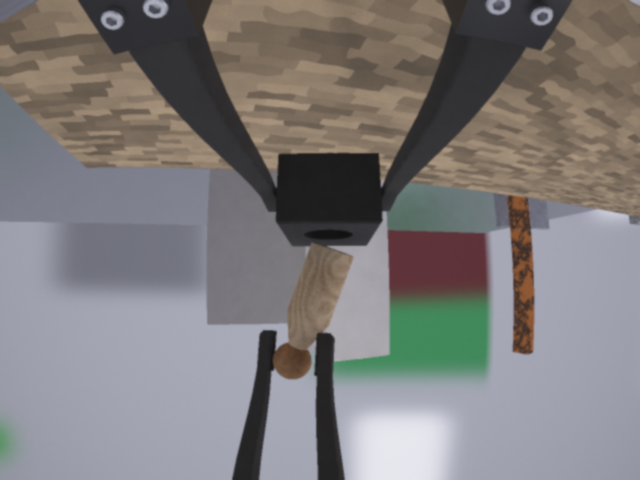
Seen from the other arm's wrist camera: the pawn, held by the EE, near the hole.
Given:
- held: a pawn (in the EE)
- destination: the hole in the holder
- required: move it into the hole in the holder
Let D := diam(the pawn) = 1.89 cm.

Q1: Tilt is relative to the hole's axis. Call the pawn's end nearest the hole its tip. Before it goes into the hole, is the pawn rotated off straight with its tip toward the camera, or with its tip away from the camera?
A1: It's rotated with its tip toward the camera.
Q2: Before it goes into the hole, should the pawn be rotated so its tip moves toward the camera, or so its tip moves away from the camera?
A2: It should be rotated so its tip moves away from the camera.
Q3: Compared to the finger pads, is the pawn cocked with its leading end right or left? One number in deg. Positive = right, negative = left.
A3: 21
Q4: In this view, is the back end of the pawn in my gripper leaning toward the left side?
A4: Yes
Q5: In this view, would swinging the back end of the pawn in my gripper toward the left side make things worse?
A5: Yes
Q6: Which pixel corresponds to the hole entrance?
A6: (328, 235)
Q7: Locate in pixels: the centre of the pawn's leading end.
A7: (332, 249)
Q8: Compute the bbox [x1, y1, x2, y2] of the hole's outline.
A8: [303, 229, 353, 239]
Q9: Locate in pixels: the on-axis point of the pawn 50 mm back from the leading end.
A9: (293, 356)
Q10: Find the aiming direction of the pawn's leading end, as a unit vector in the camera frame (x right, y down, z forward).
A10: [0.34, -0.94, 0.06]
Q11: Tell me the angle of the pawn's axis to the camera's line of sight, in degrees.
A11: 89°
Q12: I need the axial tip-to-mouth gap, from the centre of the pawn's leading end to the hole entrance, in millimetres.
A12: 4.9 mm
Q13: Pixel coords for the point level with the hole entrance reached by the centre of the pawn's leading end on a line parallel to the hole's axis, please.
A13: (332, 237)
